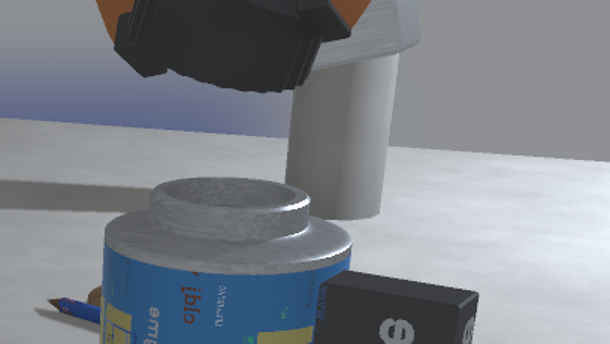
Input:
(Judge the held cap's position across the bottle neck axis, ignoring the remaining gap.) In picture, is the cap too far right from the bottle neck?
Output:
No
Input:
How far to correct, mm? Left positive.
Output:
-7 mm
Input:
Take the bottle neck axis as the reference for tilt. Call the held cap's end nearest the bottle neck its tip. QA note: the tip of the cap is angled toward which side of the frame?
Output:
Left
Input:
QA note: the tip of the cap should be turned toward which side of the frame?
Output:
Right
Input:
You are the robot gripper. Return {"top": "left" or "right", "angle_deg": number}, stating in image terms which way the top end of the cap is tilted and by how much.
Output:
{"top": "right", "angle_deg": 13.9}
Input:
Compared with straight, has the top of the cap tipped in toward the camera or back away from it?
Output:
It has tipped 13.9 degrees in toward the camera.
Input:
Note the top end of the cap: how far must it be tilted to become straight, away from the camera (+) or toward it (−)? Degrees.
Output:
13.9°
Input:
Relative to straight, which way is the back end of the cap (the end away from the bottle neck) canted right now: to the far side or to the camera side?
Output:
Camera side
